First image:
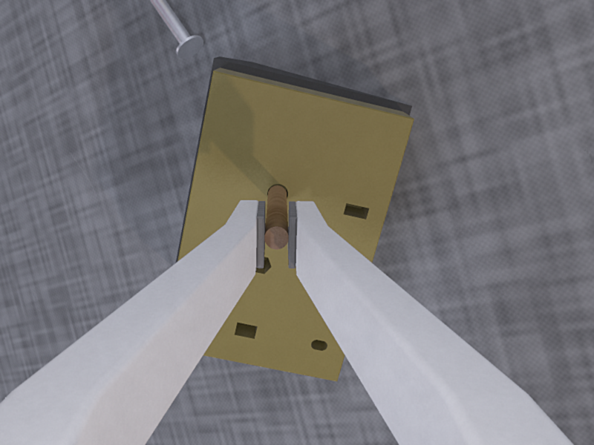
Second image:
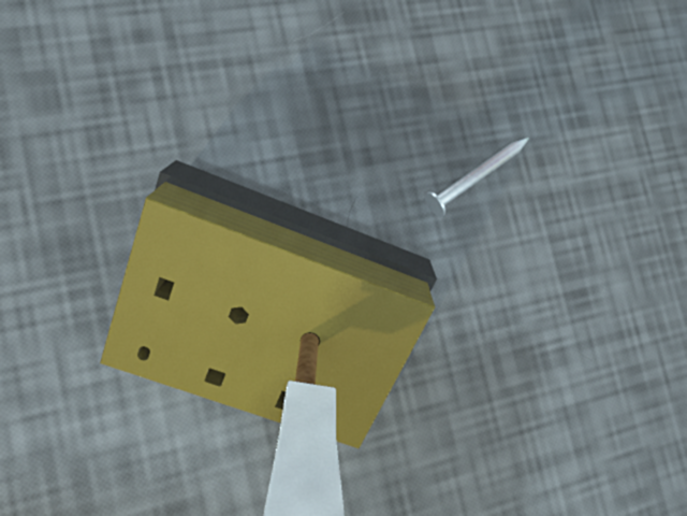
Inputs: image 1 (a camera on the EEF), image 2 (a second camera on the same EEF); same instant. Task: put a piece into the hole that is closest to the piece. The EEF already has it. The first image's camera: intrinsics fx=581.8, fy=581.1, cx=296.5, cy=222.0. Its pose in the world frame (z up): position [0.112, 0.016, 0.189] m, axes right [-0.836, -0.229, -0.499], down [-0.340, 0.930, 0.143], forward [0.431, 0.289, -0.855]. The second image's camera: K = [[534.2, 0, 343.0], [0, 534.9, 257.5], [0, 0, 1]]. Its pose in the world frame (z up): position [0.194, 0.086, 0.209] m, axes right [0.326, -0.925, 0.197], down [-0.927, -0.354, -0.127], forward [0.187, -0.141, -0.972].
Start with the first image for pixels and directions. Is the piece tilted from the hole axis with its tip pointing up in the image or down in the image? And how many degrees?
0 deg
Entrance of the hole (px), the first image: (277, 193)
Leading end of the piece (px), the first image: (277, 194)
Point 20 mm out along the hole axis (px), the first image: (276, 212)
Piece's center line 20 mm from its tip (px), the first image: (276, 212)
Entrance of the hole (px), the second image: (310, 341)
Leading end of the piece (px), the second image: (309, 340)
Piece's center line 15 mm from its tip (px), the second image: (306, 367)
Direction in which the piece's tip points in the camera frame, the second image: [0.00, -0.39, 0.92]
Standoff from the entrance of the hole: 0.2 mm
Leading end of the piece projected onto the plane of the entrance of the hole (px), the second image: (309, 340)
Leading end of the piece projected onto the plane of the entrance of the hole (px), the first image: (277, 194)
